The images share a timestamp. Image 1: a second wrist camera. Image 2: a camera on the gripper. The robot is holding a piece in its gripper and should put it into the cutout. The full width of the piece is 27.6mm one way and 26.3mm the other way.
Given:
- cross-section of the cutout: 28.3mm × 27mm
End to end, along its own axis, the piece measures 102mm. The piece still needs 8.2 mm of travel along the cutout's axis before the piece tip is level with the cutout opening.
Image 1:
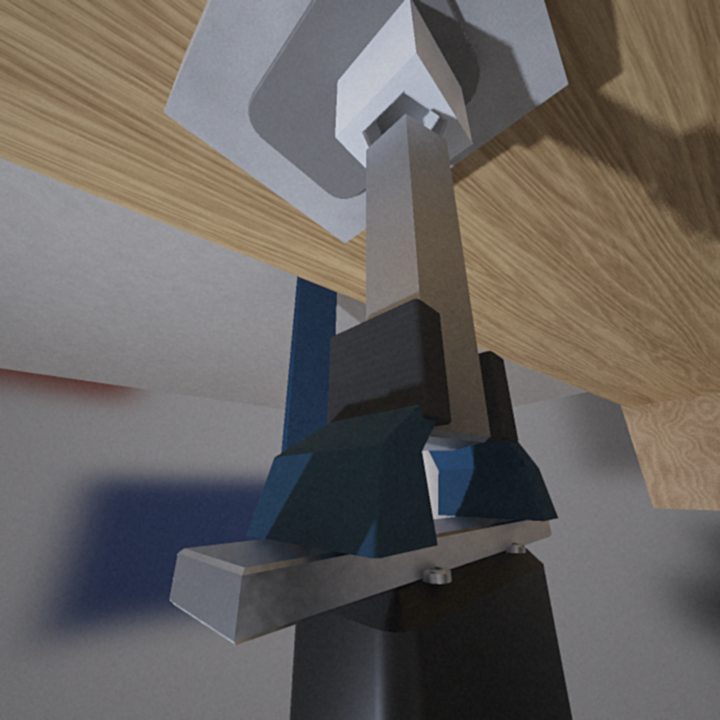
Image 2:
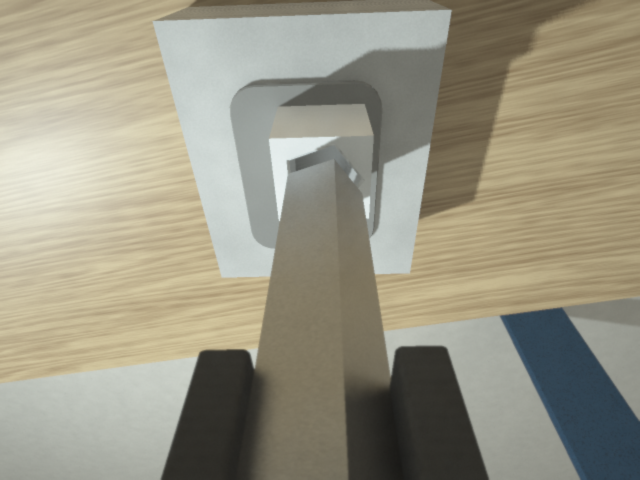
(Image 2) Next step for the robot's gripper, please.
It's lined up and straight, so slide it straight in.
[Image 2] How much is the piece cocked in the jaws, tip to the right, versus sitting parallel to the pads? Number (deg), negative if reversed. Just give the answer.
1
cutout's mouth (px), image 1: (404, 140)
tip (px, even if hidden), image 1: (405, 155)
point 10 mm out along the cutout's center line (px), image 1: (406, 159)
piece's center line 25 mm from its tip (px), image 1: (409, 206)
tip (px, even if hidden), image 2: (322, 192)
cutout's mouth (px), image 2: (322, 181)
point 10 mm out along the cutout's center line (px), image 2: (322, 195)
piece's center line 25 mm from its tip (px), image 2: (321, 234)
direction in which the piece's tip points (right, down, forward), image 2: [0.01, -0.61, 0.79]
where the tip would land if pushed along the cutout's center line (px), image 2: (322, 181)
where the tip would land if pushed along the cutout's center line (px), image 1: (404, 140)
